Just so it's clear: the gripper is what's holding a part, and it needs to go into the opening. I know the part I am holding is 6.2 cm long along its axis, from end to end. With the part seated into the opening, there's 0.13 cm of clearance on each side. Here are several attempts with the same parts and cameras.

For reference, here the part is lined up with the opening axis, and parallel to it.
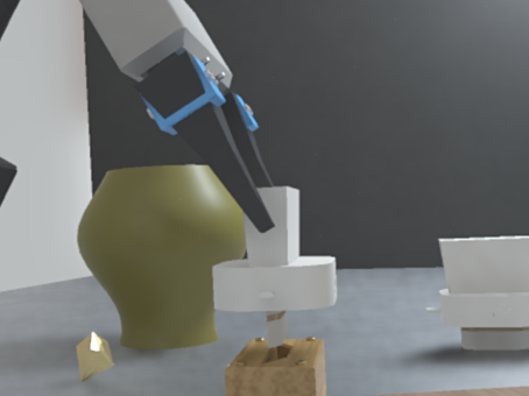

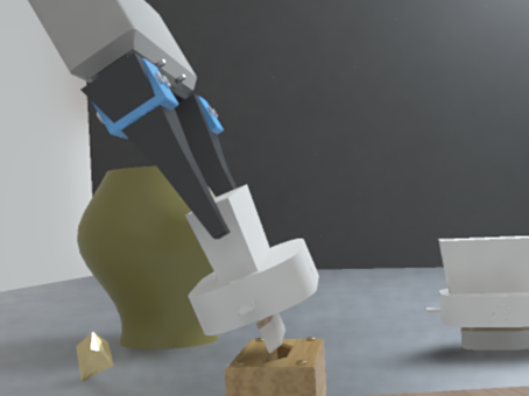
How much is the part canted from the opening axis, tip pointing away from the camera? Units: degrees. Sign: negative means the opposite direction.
5
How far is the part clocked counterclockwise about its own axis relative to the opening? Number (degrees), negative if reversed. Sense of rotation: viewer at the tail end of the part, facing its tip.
0
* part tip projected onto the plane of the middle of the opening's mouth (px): x=279, y=352

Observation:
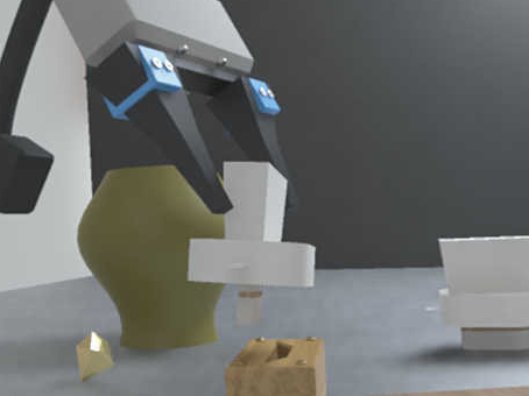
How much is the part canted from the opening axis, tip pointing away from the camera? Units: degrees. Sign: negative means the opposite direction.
-4
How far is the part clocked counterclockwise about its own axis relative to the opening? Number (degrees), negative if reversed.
-2
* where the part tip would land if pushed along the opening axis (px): x=252, y=353

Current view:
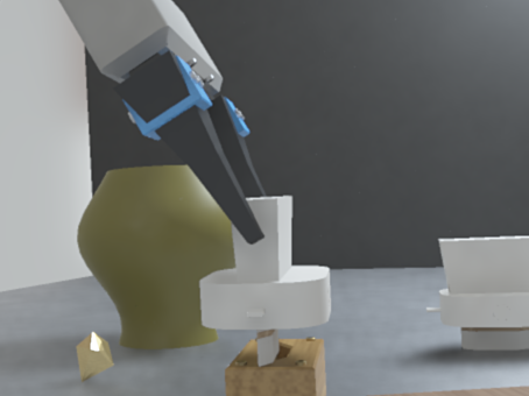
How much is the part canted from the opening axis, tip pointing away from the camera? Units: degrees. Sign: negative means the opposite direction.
2
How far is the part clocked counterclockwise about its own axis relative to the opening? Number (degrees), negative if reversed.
0
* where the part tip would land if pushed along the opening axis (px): x=270, y=358

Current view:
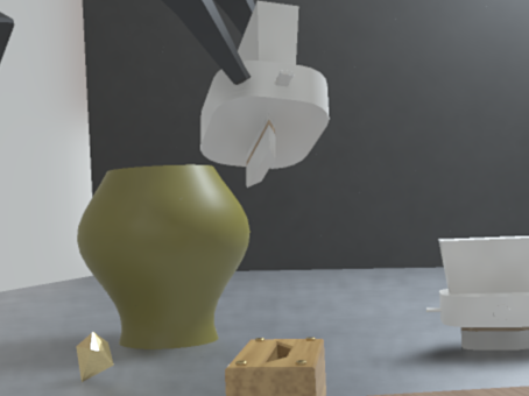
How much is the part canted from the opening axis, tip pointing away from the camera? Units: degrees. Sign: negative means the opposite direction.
-24
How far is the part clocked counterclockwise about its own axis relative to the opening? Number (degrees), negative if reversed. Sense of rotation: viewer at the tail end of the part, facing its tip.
23
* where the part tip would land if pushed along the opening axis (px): x=271, y=351

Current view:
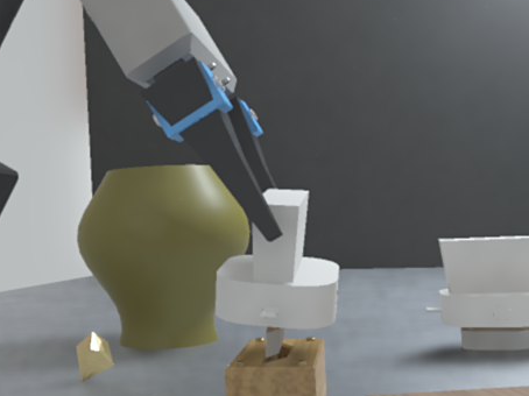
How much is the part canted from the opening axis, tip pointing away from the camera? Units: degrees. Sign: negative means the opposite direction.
8
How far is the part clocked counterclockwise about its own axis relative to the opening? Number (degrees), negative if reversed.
0
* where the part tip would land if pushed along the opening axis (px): x=276, y=350

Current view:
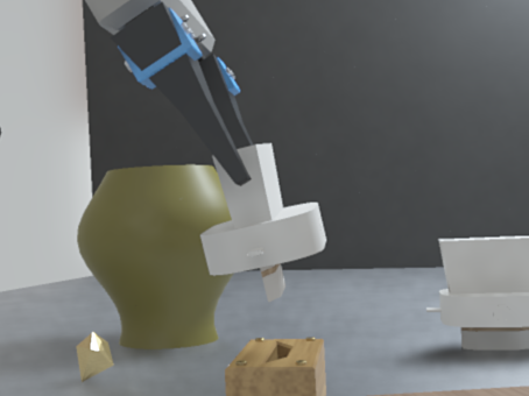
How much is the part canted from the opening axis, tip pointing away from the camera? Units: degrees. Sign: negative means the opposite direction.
4
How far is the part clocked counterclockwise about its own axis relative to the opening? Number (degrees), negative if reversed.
0
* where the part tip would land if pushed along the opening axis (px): x=280, y=347
